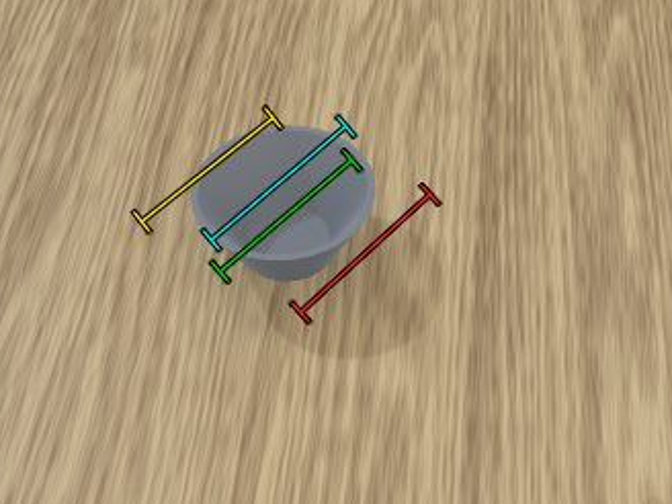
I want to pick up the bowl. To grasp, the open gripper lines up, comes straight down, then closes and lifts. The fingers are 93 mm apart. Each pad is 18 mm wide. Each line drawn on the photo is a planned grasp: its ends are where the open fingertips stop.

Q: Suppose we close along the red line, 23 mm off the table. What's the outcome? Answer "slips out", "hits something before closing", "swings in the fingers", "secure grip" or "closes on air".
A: slips out
